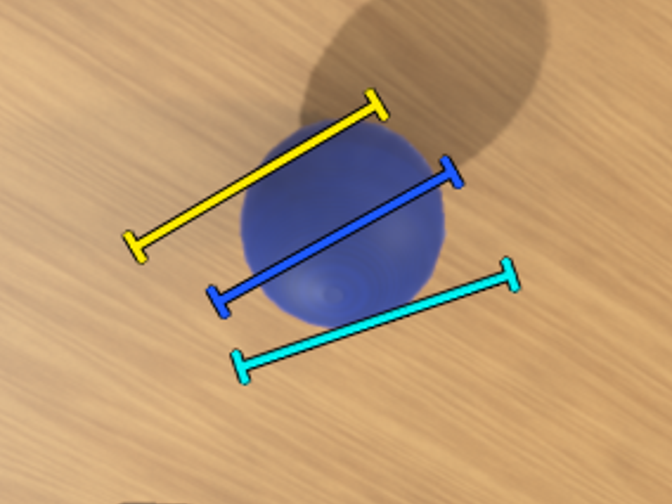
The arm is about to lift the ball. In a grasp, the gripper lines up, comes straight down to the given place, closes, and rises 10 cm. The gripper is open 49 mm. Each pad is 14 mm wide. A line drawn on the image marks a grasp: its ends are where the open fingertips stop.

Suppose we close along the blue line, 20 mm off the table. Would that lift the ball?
Yes.
